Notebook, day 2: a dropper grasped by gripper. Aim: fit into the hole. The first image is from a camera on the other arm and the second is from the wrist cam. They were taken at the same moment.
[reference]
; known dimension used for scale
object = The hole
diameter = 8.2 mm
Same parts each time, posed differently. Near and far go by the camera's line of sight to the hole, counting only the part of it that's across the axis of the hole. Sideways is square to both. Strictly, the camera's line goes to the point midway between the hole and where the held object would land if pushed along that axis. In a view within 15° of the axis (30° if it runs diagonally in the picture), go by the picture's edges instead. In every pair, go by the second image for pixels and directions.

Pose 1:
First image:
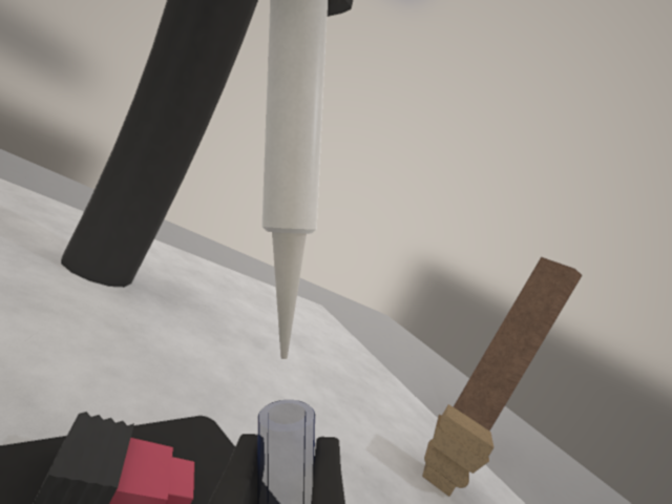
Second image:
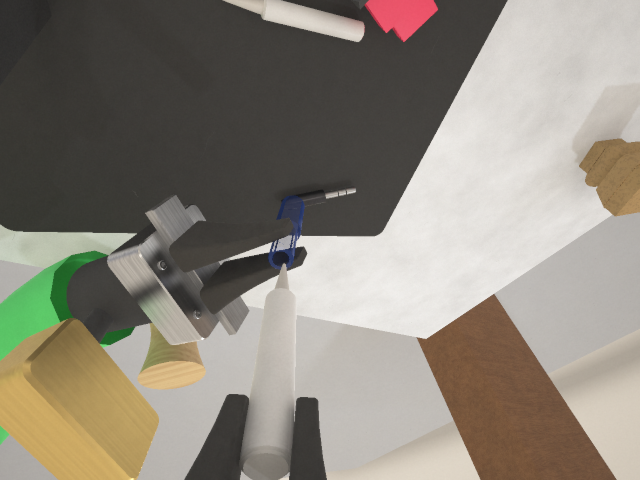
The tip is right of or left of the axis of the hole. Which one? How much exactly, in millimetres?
right, 2.2 mm

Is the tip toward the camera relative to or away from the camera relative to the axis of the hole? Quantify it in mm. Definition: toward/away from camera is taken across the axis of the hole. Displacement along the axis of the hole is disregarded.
toward, 3.2 mm

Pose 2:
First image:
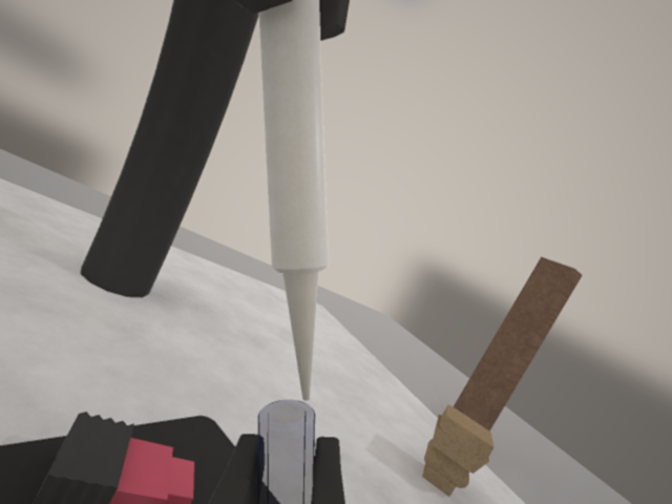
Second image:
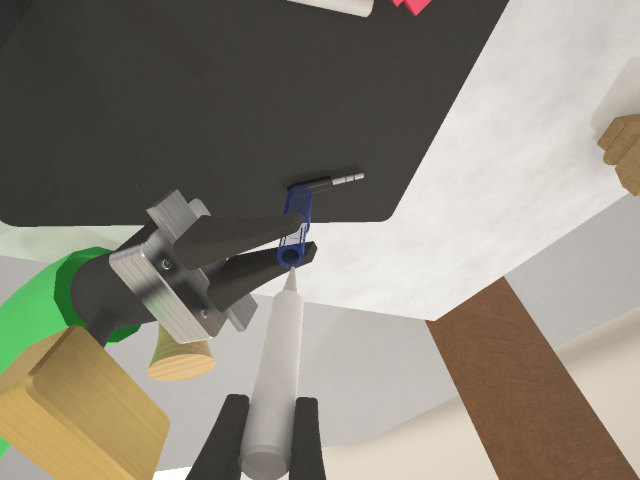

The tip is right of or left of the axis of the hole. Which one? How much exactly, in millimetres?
right, 2.1 mm

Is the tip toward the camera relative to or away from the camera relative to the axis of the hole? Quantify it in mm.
away, 3.6 mm

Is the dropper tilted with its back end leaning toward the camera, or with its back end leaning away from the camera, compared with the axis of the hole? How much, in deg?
toward, 4°

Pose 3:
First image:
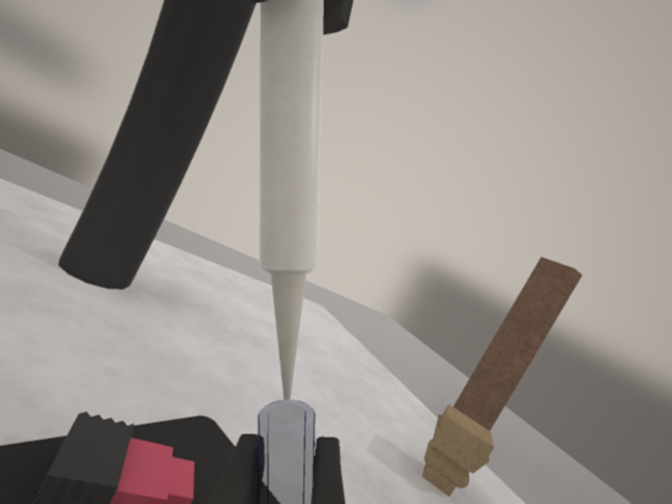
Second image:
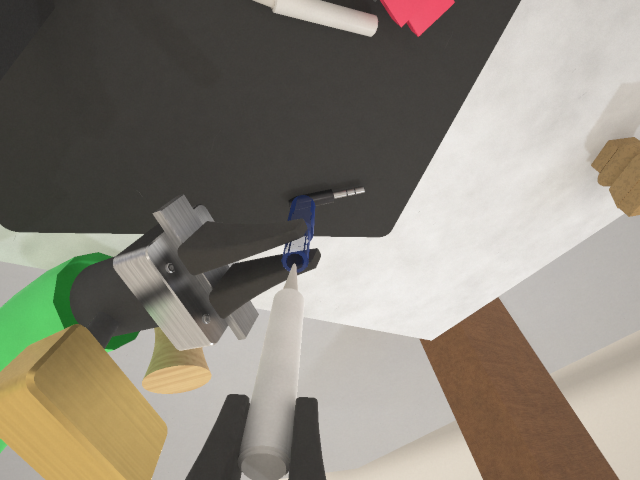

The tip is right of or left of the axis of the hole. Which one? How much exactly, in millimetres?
0.0 mm

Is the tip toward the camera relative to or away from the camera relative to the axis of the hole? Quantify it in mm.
0.0 mm

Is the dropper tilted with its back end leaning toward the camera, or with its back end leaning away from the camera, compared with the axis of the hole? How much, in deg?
0°

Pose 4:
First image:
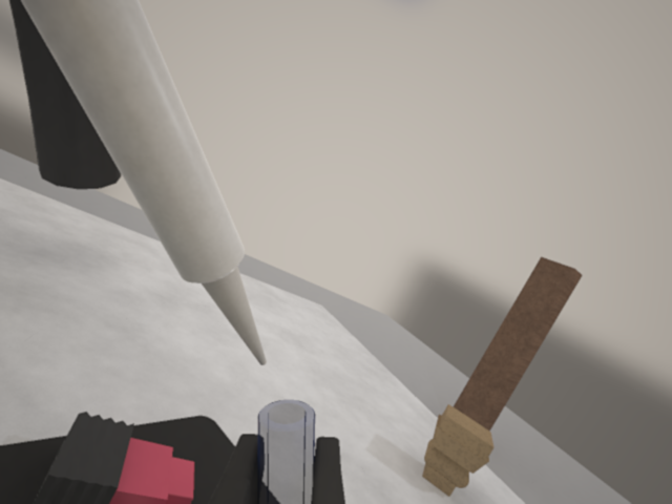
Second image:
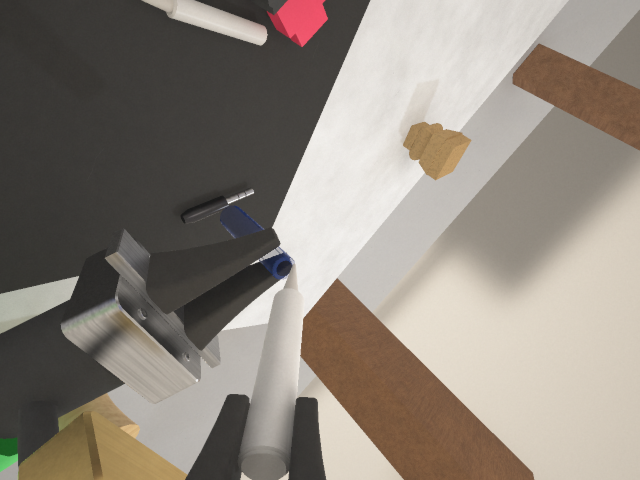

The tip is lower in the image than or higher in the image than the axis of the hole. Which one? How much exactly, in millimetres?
higher, 4.3 mm

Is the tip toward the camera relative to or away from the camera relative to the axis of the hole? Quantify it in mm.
toward, 4.8 mm

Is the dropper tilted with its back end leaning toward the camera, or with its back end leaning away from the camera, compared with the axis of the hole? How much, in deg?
toward, 21°
